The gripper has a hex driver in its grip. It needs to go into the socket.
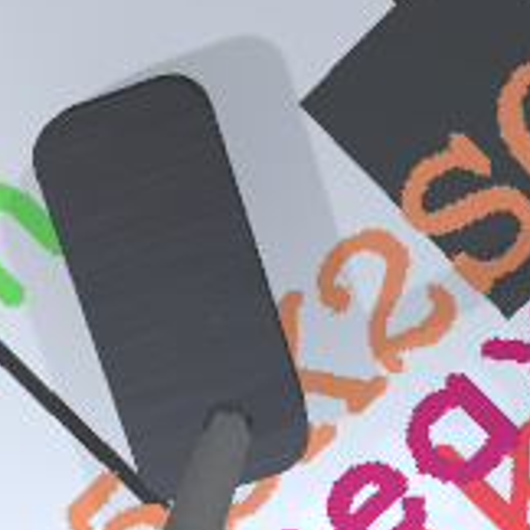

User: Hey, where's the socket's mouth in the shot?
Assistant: (227, 425)
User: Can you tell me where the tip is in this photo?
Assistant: (227, 433)
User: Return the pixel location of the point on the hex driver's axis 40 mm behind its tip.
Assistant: (198, 516)
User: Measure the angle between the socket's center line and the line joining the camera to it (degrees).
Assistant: 13°
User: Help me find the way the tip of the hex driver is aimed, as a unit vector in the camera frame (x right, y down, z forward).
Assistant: [0.15, -0.29, 0.94]
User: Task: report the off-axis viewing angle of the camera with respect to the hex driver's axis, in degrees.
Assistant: 14°
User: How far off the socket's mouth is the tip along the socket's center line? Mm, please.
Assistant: Can't tell exactly from nearly end-on: about 0 to 18 mm. A look from the side would settle it.
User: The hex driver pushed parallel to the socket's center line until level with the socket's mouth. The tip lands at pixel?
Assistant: (227, 425)
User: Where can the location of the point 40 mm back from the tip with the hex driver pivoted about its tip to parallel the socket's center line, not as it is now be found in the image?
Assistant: (225, 519)
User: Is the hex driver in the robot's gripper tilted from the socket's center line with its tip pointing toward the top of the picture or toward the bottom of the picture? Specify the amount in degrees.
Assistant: 0°
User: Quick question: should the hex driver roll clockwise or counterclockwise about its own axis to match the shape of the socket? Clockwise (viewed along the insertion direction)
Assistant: Counterclockwise
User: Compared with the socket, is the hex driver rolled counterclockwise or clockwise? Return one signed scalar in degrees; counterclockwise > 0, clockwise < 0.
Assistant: -22
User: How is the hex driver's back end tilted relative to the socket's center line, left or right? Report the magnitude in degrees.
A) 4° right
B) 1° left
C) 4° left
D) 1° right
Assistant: C
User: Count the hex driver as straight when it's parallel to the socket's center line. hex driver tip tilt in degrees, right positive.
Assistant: 4
